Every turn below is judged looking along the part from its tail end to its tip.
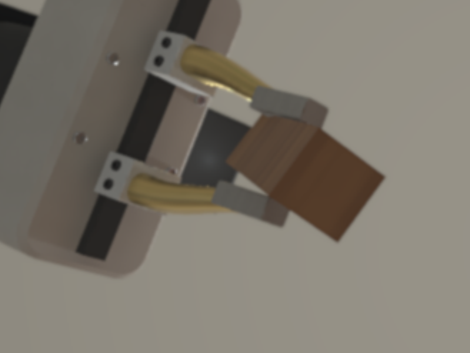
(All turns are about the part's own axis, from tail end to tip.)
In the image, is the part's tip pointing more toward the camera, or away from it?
Toward
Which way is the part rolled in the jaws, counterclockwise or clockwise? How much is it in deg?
Counterclockwise, 14°
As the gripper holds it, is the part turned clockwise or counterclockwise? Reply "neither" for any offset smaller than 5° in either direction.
Counterclockwise
